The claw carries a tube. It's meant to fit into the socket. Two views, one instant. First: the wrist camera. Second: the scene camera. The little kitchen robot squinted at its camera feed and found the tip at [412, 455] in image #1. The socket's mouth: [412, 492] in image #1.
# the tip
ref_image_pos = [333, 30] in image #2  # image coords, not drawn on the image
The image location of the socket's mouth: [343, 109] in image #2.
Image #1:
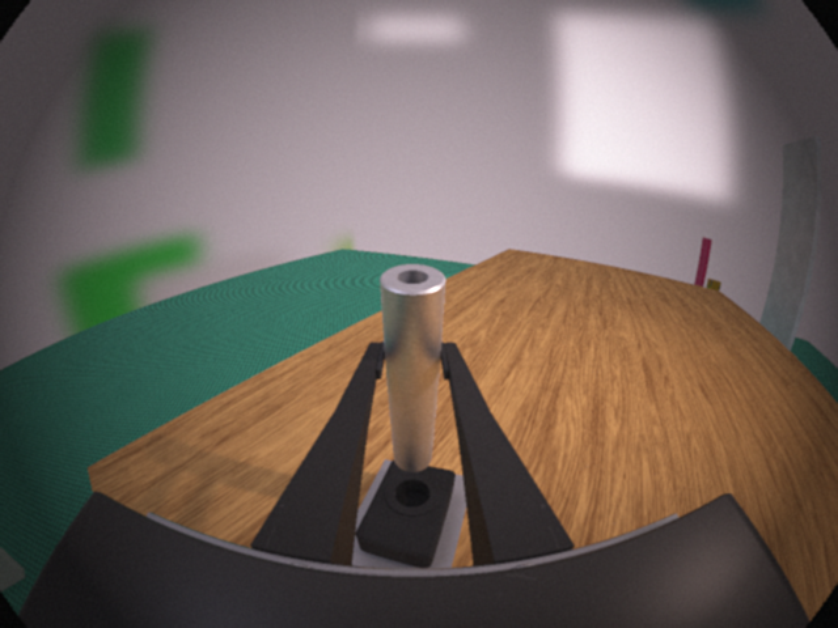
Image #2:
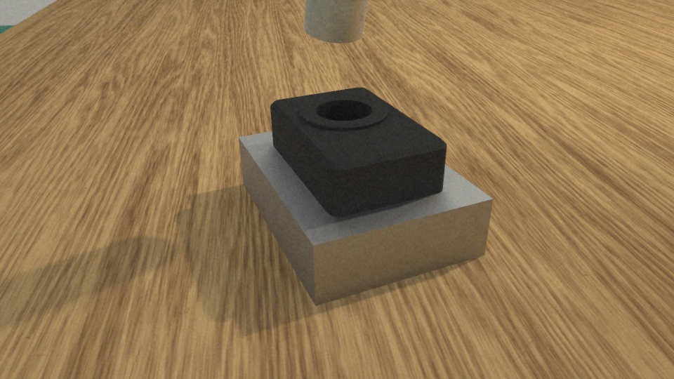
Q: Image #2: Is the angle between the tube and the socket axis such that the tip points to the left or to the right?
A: left
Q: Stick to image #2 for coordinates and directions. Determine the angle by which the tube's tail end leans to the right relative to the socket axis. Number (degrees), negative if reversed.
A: +7
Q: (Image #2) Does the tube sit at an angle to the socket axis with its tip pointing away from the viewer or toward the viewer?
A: away
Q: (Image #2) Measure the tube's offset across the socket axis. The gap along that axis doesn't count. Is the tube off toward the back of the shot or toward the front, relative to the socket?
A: Toward the back
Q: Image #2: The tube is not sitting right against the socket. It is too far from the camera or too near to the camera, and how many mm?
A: Too far from the camera, by 5.5 mm.
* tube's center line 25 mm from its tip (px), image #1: [412, 434]
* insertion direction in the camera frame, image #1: [-0.01, 0.93, 0.37]
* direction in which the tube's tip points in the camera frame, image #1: [-0.01, 0.83, 0.55]
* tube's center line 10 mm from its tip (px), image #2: [336, 7]
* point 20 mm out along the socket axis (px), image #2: [343, 65]
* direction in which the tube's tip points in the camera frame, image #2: [-0.12, 0.78, 0.62]
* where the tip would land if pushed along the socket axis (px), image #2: [334, 105]
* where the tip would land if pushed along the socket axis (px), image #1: [412, 485]
